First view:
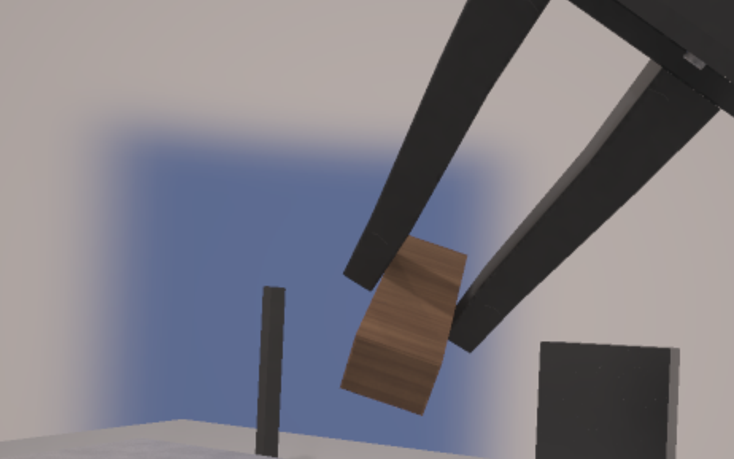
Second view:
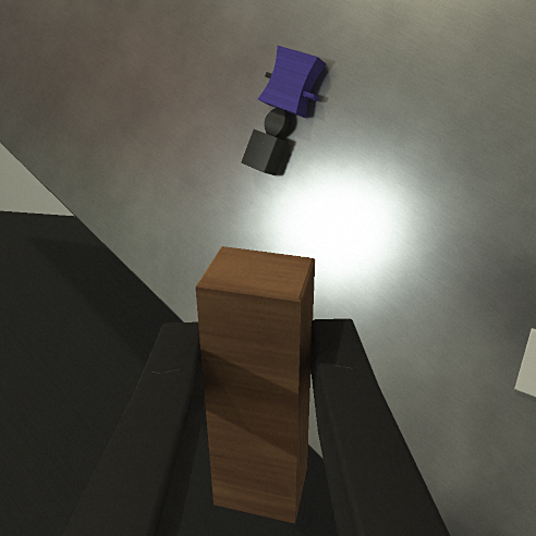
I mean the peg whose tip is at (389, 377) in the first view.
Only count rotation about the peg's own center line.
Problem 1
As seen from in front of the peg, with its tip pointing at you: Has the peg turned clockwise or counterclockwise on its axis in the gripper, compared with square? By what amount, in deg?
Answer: 15° counterclockwise

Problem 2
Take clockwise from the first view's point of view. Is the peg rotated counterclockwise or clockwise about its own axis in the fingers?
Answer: Counterclockwise
